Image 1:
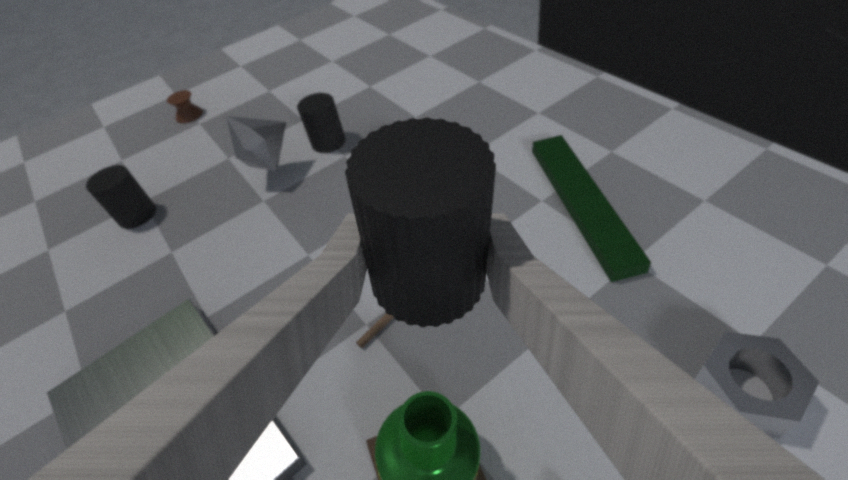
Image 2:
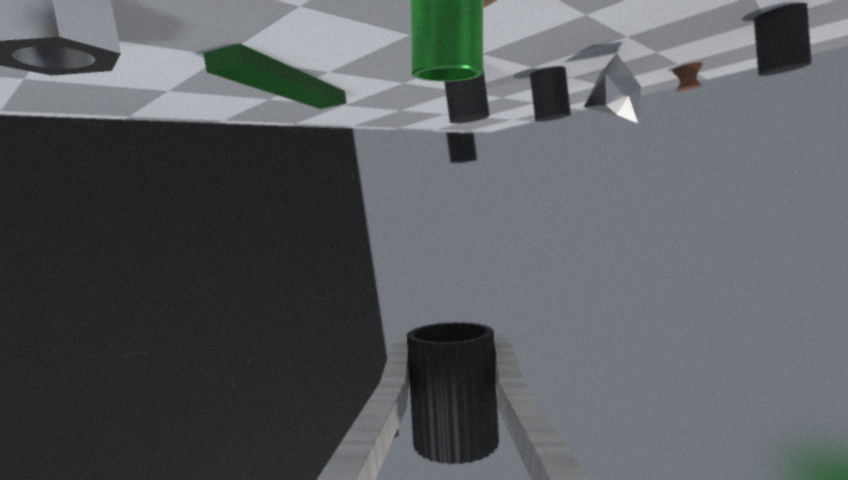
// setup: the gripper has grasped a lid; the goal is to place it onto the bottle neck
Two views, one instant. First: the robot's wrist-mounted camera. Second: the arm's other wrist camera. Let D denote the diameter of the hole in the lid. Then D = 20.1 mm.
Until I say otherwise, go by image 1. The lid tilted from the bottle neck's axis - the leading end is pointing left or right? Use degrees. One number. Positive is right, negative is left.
2
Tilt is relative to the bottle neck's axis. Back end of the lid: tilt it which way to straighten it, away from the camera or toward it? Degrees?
Away from the camera, 4°
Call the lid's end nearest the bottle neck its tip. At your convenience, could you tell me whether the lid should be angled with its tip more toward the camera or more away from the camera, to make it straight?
Toward
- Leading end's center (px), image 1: (428, 276)
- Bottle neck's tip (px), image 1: (427, 417)
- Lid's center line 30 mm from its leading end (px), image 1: (420, 168)
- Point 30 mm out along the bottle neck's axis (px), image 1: (428, 369)
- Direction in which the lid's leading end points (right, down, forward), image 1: [0.04, 0.64, 0.77]
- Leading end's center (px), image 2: (450, 332)
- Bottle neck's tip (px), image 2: (447, 74)
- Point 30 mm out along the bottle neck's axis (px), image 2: (448, 192)
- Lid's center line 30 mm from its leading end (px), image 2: (455, 438)
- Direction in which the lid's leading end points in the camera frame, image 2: [-0.06, -1.00, -0.06]
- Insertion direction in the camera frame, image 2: [-0.02, -0.99, -0.14]
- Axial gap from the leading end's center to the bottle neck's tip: 68 mm
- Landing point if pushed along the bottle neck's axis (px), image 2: (447, 74)
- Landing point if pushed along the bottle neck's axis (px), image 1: (427, 417)
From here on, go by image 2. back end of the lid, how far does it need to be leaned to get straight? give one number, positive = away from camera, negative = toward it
+4°
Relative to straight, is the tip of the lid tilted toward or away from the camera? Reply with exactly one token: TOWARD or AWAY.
AWAY
